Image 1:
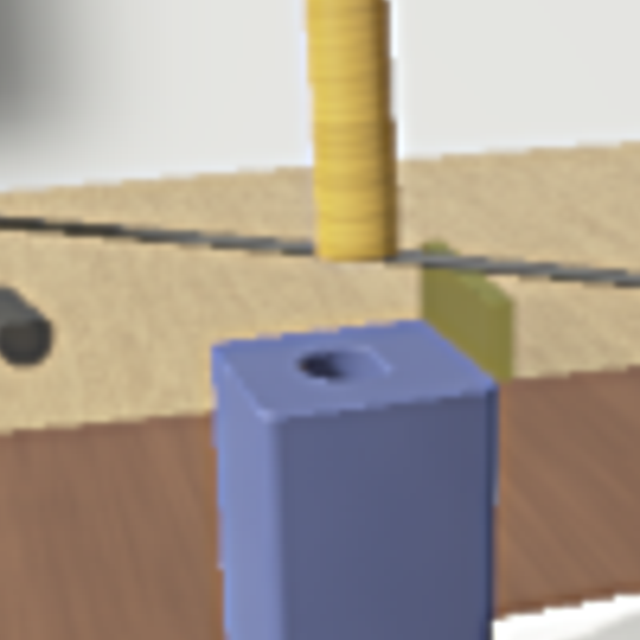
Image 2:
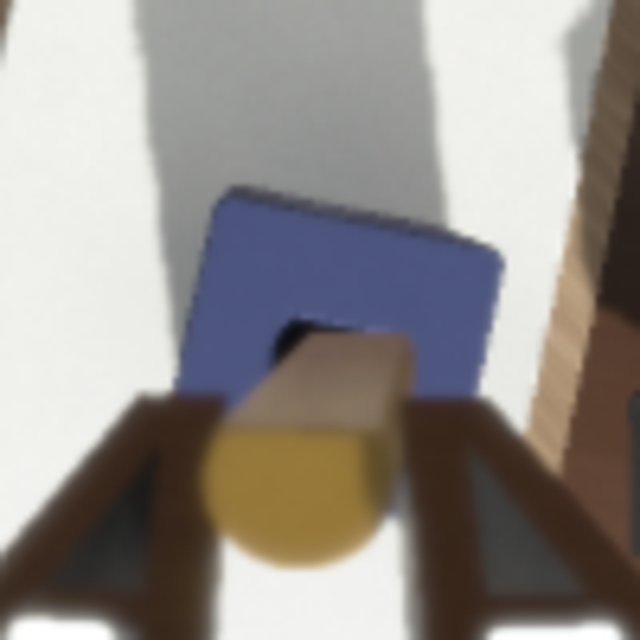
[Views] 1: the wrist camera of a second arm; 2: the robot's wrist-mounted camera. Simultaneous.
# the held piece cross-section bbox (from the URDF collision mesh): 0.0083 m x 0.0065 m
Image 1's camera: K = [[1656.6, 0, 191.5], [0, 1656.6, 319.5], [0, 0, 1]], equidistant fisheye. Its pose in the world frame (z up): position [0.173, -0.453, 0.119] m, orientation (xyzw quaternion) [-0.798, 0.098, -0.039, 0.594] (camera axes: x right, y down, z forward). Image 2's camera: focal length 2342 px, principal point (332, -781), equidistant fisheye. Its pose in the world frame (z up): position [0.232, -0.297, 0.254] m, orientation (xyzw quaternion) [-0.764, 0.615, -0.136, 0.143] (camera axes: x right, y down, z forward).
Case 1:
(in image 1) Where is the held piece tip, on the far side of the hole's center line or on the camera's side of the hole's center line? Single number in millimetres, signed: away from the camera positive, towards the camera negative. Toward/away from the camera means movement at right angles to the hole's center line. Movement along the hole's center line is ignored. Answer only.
-1.0

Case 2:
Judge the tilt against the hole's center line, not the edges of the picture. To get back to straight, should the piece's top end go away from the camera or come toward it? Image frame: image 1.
Toward

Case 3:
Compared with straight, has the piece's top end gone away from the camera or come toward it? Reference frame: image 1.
Away
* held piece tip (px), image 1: (362, 254)
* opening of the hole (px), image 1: (349, 362)
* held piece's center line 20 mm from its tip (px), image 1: (350, 43)
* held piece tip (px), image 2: (360, 364)
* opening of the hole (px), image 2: (332, 362)
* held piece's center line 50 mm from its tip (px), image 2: (325, 430)
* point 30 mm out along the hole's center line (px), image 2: (347, 403)
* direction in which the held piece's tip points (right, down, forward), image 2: [0.05, 0.41, 0.91]
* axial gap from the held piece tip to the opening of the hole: 11.1 mm
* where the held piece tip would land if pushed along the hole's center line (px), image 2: (353, 352)
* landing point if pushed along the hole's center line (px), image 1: (364, 365)

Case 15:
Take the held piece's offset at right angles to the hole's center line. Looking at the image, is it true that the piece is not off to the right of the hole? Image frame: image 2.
No

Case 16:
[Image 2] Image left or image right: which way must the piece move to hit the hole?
Image left
